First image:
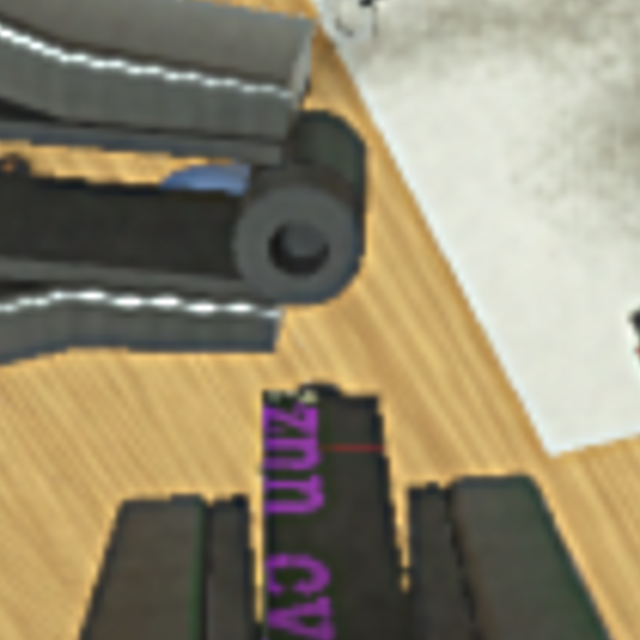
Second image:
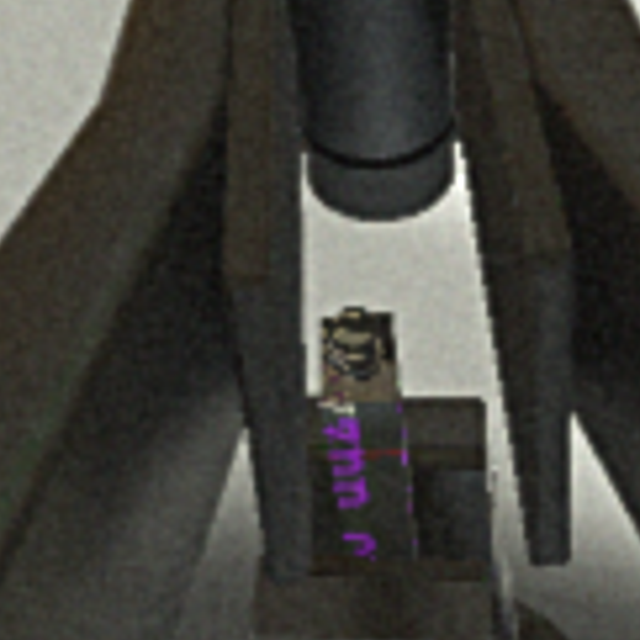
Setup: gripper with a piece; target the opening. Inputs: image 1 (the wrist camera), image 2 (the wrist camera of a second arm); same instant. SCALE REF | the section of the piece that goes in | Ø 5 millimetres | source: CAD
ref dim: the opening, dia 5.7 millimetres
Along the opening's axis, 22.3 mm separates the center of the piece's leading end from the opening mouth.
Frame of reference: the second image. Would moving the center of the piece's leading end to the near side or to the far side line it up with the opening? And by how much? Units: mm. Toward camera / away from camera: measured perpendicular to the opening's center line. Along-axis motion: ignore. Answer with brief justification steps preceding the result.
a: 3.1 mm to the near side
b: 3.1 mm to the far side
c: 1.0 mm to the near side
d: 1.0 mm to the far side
The second image: leading end at (353, 325), opening at (381, 168)
The first image: leading end at (316, 401), opening at (298, 249)
Let g be the gap along the axis, d the offset away from the second image's camera, and s the offset to the right in the second image
s ≈ -3.6 mm
In the second image it looks 13.6 mm out along the axis: 0.71 g - 0.71 d - 0.02 s = 13.6
In the first image it looks 3.4 mm across the axis (right is positive): 1.0 d - 0.07 s = 3.4
Solving: g = 22.2 mm, d = 3.1 mm
Answer: a
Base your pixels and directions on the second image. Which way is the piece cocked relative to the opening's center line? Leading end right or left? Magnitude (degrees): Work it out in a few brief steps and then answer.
Leading end at (353, 325)
30 mm back along its center line: (377, 499)
If it were straight, that would be at (373, 524)
The difference has a component of 5.6 px right
At about 9.79 px/mm, that's 5.6 / 9.79 = 0.6 mm
Its back end leans asin(0.6 / 30) = 1° that way, so its leading end points left
Answer: 1 degree left
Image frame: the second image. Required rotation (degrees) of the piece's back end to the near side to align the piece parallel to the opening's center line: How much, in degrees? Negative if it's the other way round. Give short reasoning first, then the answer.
Leading end at (353, 325)
30 mm back along its center line: (377, 499)
If it were straight, that would be at (373, 524)
The difference has a component of 23.7 px to the far side
At about 9.25 px/mm, that's 23.7 / 9.25 = 2.6 mm
Its back end leans asin(2.6 / 30) = 5° that way, so its leading end points to the near side
Answer: 5
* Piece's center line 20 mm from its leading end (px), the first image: (327, 535)
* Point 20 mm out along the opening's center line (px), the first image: (283, 346)
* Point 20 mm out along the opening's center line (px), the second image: (394, 334)
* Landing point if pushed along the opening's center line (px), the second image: (335, 144)
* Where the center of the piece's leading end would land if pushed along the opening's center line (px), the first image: (329, 287)
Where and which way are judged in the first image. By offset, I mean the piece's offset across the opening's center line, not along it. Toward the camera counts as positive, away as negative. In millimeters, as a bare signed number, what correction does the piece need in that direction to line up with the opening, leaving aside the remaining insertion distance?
3.4
